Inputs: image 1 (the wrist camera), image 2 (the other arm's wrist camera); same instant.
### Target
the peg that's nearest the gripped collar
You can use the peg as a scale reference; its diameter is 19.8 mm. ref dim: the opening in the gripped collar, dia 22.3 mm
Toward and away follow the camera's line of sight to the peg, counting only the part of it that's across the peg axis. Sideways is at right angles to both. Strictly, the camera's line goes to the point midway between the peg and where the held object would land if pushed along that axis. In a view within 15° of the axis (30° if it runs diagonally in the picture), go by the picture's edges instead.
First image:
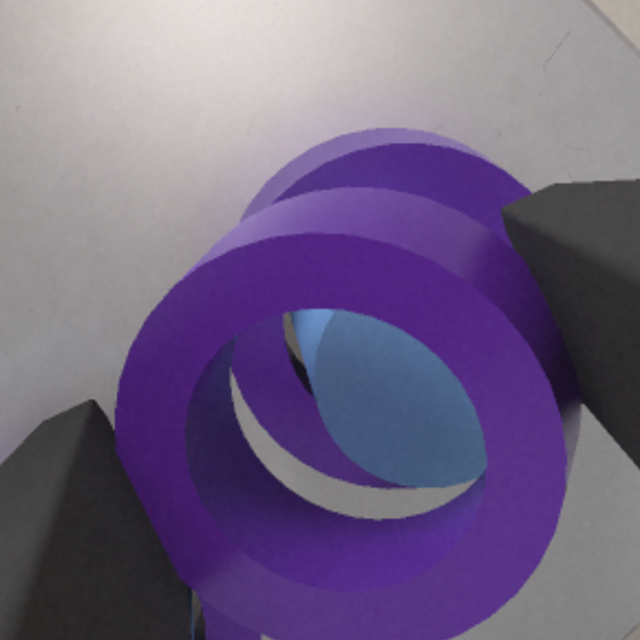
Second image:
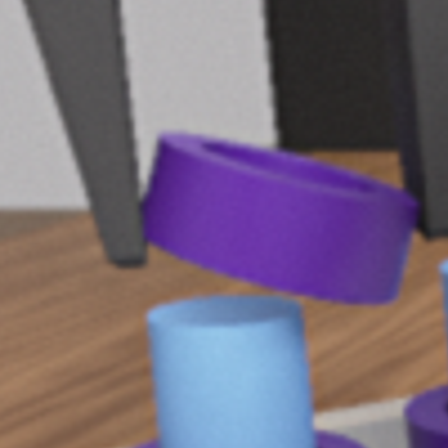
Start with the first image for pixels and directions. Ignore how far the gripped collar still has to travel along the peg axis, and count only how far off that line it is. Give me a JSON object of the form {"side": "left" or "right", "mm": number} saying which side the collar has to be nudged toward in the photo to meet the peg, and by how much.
{"side": "right", "mm": 5}
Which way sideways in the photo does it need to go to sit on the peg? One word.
right
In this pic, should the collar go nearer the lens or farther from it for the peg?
Farther
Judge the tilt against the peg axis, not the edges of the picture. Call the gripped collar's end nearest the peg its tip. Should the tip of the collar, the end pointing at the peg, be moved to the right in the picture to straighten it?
No
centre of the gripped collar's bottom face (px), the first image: (366, 391)
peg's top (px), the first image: (433, 374)
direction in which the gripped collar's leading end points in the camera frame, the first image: [0.30, -0.37, 0.88]
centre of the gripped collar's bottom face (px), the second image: (264, 262)
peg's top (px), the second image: (224, 310)
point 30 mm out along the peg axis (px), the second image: (201, 77)
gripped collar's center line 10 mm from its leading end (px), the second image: (283, 185)
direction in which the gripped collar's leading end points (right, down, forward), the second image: [-0.23, 0.97, 0.05]
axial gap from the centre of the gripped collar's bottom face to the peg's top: 6 mm
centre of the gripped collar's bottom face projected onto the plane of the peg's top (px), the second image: (269, 311)
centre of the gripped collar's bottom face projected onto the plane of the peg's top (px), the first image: (357, 371)
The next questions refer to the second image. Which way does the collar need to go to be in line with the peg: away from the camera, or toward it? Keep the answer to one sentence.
It needs to go away from the camera.
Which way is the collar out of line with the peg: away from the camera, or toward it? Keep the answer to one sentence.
It is out of line toward the camera.
